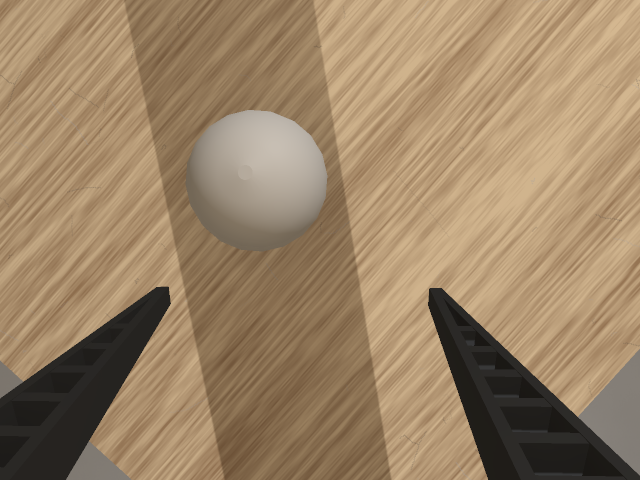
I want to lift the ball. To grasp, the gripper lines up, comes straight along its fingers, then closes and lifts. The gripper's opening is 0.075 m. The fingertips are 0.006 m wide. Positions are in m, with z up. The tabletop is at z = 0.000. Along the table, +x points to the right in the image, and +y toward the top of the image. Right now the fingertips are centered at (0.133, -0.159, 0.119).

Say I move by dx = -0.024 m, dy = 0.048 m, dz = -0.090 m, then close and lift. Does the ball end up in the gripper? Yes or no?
Yes
